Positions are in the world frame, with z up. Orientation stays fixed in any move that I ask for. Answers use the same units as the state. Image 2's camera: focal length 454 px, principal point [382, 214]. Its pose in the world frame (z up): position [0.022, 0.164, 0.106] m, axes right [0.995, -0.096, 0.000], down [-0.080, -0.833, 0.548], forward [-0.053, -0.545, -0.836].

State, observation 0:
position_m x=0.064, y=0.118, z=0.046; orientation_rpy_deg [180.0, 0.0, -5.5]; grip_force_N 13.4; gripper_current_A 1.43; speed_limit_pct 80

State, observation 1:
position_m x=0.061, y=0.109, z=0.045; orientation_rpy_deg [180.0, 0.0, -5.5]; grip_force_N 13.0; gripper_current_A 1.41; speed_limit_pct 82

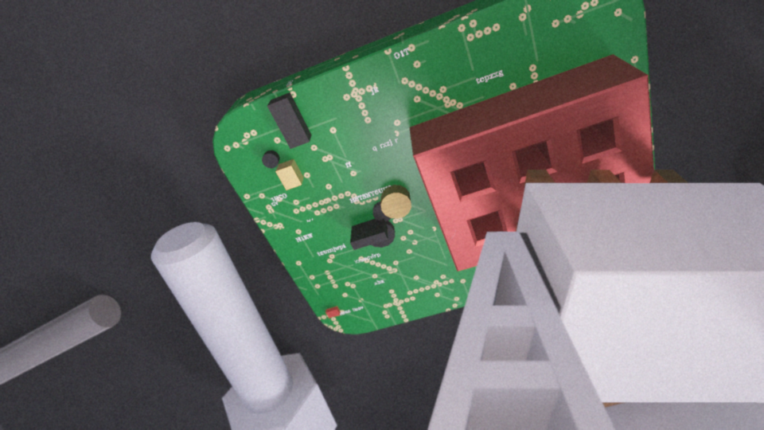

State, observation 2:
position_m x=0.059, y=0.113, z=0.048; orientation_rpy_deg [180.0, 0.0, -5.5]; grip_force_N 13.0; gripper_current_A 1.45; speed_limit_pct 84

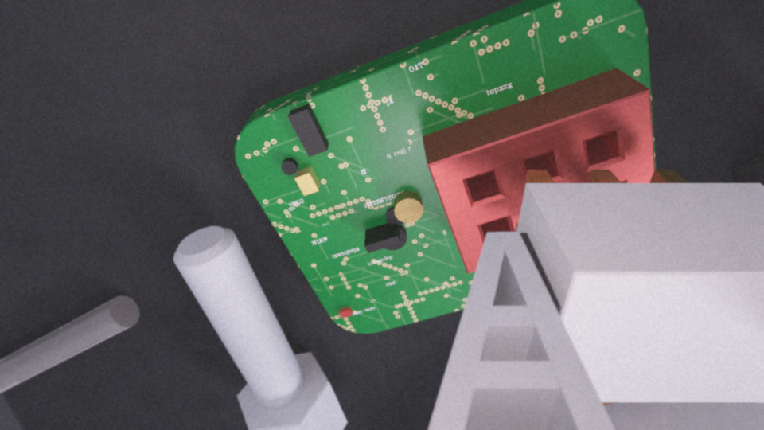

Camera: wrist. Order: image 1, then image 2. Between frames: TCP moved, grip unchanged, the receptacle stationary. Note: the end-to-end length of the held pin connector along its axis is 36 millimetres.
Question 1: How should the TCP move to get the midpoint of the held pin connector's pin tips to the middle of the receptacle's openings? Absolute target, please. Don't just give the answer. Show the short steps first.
Now at x=0.059, y=0.113, z=0.048
Move by x=-0.007, y=0.000, z=-0.005
x: 0.059 - 0.007 = 0.052
y: 0.113 + 0.000 = 0.113
z: 0.048 - 0.005 = 0.043
Answer: x=0.052, y=0.113, z=0.043
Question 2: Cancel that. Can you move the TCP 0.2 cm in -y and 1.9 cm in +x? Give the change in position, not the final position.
x=0.019, y=-0.002, z=0.000
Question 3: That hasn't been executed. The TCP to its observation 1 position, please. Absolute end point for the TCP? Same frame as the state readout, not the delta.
x=0.061, y=0.109, z=0.045
